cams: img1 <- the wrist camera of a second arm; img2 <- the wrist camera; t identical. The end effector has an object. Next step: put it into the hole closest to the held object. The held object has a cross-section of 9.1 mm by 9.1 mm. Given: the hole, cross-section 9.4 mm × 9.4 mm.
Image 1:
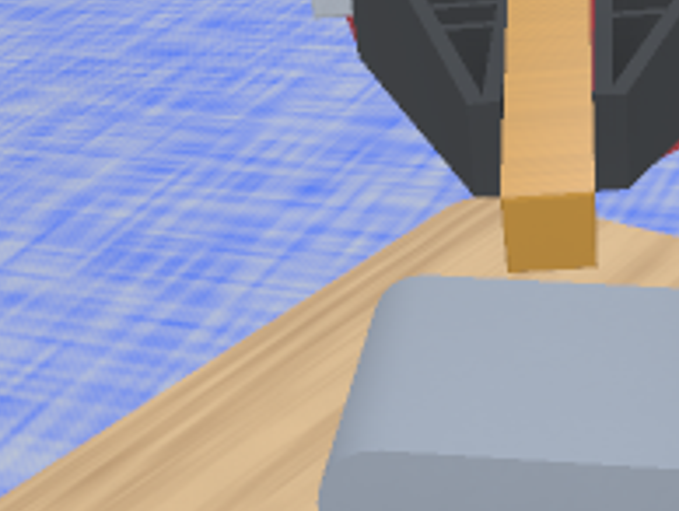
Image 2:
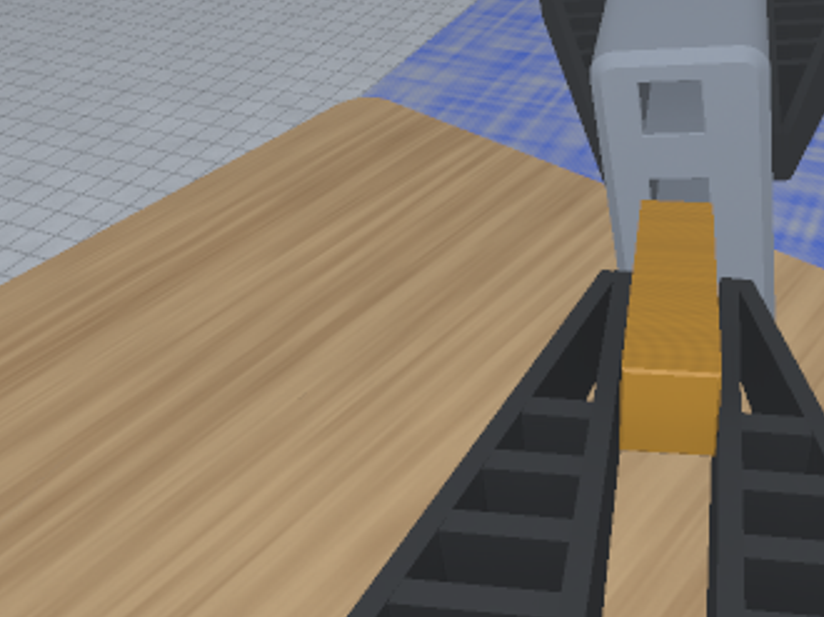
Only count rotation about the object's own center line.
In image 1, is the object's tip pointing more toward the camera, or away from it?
toward
